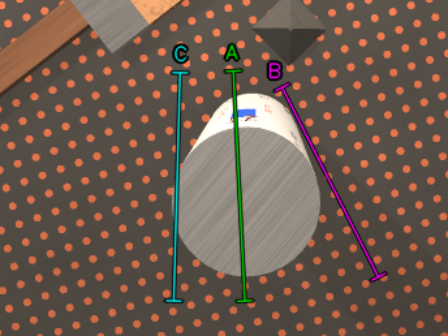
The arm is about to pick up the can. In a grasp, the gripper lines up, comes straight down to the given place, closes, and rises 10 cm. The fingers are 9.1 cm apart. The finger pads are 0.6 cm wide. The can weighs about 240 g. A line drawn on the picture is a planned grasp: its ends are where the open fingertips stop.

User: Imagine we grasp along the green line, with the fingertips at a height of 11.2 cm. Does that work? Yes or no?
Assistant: Yes
